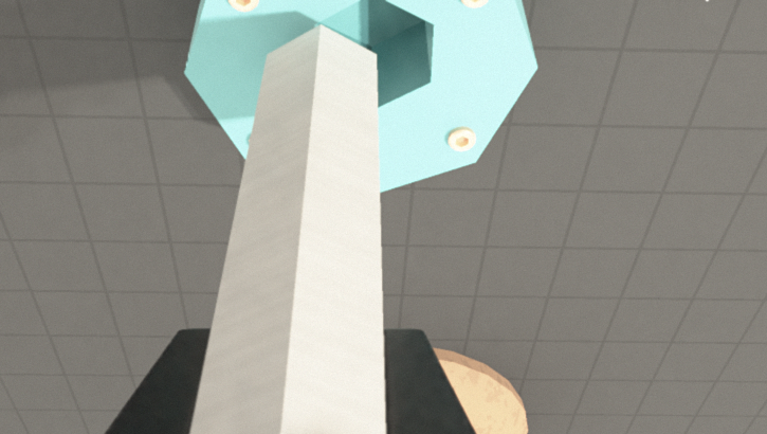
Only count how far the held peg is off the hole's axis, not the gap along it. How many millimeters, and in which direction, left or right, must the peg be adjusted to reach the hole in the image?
9.7 mm, right

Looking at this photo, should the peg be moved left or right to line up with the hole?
It should be moved right.

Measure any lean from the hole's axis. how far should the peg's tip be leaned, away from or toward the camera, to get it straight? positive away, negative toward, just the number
-10°

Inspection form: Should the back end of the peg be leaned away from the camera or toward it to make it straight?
The back end should be leaned 10° away from the camera.
